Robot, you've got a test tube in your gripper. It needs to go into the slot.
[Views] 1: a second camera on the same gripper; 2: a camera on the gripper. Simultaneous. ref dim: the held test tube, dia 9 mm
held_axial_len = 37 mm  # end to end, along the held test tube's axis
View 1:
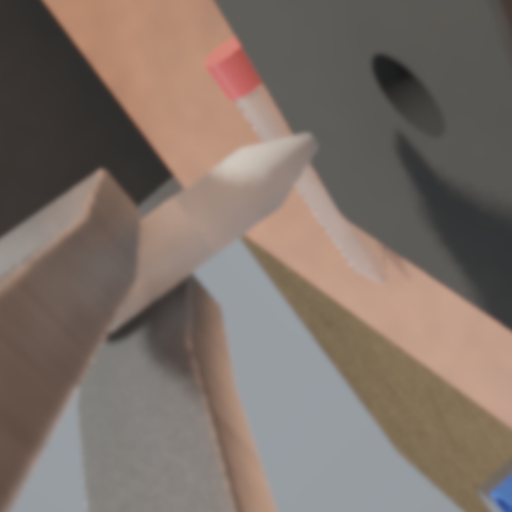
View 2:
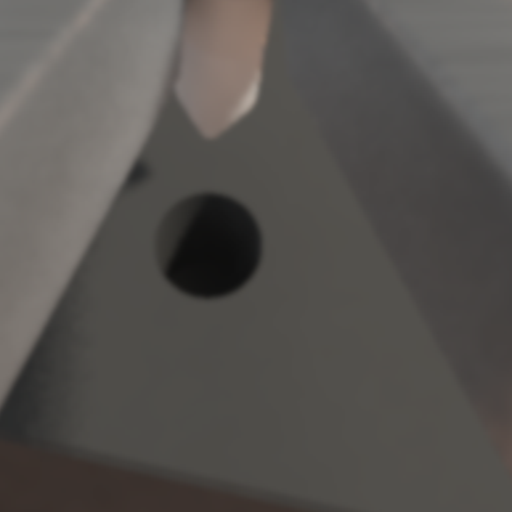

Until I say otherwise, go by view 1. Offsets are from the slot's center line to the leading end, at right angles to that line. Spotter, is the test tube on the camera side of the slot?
No
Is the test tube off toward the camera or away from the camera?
away from the camera
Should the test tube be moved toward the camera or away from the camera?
toward the camera
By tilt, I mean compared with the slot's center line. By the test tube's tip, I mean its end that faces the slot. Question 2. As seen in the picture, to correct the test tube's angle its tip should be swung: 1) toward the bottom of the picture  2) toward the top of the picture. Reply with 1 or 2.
2
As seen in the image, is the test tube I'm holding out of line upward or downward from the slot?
upward
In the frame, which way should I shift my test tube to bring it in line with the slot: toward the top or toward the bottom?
bottom
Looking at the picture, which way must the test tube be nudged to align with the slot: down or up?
Down
